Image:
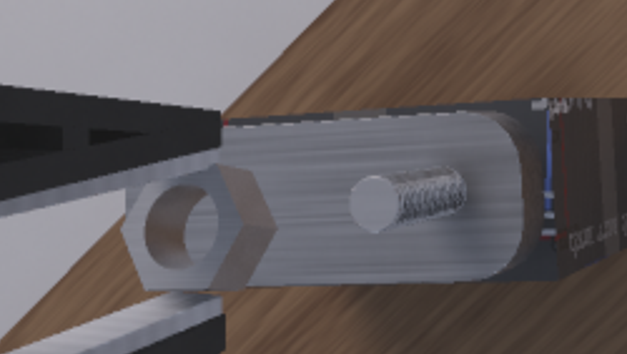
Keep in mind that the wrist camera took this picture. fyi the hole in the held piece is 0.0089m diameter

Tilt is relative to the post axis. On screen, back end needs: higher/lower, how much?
Lower, 10°

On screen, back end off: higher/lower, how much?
Higher, 10°

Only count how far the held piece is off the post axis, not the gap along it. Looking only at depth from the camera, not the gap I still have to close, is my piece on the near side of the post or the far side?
It's on the far side.

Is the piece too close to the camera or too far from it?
Too far

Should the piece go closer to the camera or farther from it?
Closer
